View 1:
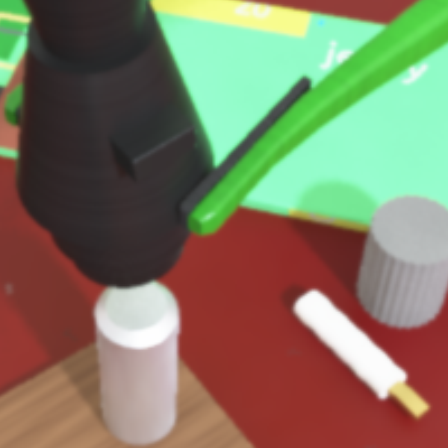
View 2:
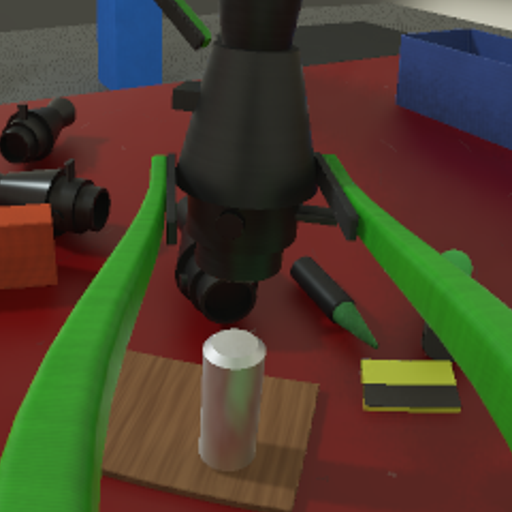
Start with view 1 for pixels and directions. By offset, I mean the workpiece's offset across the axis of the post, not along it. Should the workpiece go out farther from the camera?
Yes

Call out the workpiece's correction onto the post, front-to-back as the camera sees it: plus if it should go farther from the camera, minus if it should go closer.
+1.7 mm

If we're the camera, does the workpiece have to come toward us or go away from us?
away from us

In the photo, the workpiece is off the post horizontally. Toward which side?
The left side

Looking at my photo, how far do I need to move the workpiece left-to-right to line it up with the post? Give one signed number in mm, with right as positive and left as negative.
+1.4 mm

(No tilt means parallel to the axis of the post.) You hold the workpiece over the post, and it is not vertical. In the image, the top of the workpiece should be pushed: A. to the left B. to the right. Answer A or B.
B

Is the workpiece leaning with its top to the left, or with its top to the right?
Top to the left

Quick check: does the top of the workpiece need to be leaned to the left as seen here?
No.
